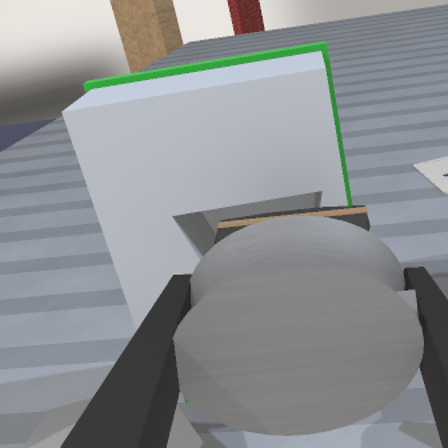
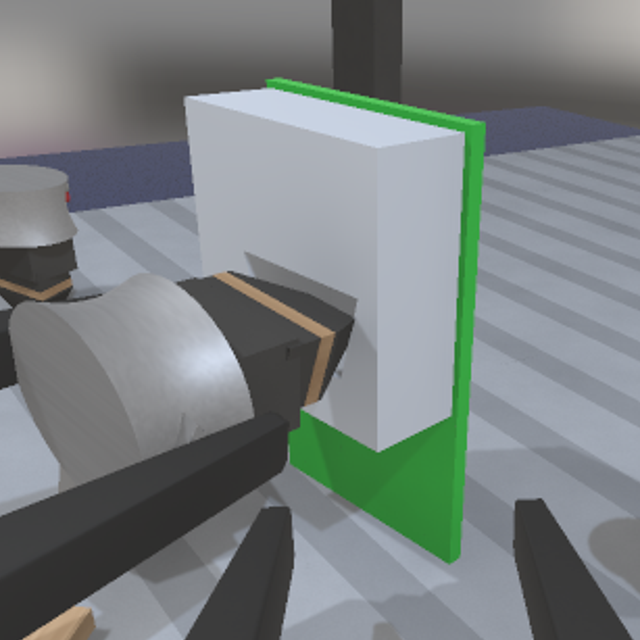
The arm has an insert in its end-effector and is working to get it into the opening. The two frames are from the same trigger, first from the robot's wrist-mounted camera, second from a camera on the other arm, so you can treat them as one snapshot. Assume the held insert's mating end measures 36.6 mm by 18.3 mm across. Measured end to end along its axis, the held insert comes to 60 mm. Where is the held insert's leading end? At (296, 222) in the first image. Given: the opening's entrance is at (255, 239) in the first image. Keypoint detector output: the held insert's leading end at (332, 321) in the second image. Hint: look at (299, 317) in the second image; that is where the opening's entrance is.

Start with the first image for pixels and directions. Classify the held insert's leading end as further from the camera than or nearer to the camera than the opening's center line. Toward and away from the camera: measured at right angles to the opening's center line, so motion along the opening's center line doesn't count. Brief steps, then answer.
The first image: tip at (296, 222), opening at (255, 239)
The second image: tip at (332, 321), opening at (299, 317)
Let g be the gap along the axis, d the offset away from the first image's camera, and s the offset to the right in the first image
s ≈ 11.0 mm
In the first image it looks -5.8 mm out along the axis: 0.45 g + 0.89 d - 0.06 s = -5.8
In the second image it looks -6.6 mm out along the axis: 0.83 g + 0.37 d - 0.41 s = -6.6
Solving: g = 0.1 mm, d = -5.8 mm
So: nearer
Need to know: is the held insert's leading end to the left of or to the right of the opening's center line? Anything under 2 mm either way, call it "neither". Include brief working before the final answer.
Tip at (296, 222), opening at (255, 239)
Gap along the axis ≈ 0.2 mm
Pushed straight in, it lands at (296, 222)
Its miss has a component of 39.8 px to the right
Scale that way ≈ 3.61 px/mm
Offset = 39.8 / 3.61 = 11.0 mm
So: right
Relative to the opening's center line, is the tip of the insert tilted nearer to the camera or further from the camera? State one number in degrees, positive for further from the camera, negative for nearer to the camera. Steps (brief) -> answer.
If it were straight, the insert would be seen about 25° from end-on
It's seen about 25° from end-on
Its back end leans 25 - 25 = 0°
So: 0
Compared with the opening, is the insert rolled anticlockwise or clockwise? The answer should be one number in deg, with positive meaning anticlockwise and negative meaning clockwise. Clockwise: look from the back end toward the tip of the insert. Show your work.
Across its tip, its midline runs from (268, 225) to (323, 219)
Matched to the opening, that would run from (269, 227) to (323, 218)
So it's rolled about 4° clockwise
So: -4
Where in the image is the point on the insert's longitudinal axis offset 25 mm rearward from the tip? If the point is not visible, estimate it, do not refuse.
(297, 266)
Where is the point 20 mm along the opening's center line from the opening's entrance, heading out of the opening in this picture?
(251, 274)
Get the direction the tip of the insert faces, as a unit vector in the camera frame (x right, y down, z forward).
[-0.07, -0.39, 0.92]
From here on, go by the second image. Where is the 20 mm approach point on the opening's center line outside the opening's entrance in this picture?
(226, 341)
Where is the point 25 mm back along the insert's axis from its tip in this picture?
(238, 353)
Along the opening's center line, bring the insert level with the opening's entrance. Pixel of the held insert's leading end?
(332, 321)
